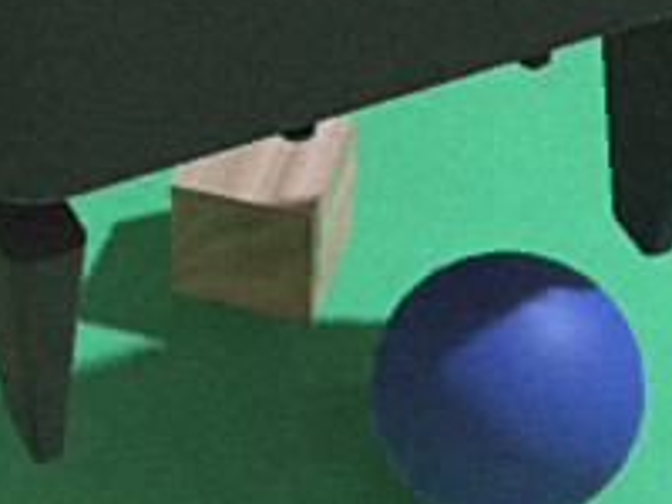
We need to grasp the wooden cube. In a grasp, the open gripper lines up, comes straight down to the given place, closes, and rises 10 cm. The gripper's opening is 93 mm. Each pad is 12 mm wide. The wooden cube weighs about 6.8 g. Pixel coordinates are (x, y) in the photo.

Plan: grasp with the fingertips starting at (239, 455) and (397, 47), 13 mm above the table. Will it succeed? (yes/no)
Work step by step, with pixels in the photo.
Way in: clear.
The fingers overlap it by 9 mm from their tips.
Width at the pads: 23 mm
Once gripped, the pads press on it head-on.
Weight: about 6.8 g
Center of mass: (263, 205), 10 mm horizontally from the middle of where it's gripped
The pads can hold that.
Answer: yes
